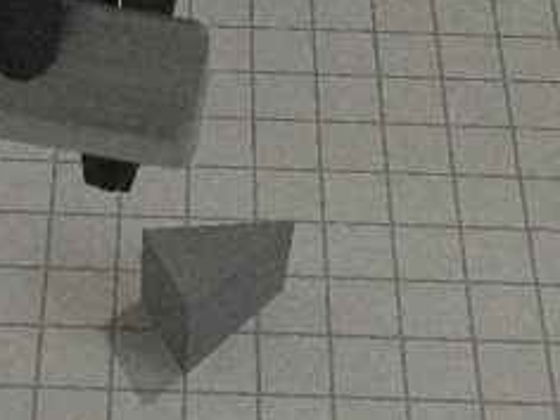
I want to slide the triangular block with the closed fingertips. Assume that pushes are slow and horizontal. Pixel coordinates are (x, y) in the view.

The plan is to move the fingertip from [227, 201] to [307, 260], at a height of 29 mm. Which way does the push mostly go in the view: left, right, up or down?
right

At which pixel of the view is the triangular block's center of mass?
[206, 288]

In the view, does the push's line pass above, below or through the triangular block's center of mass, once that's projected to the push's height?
Above it

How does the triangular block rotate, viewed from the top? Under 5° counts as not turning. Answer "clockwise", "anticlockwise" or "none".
clockwise
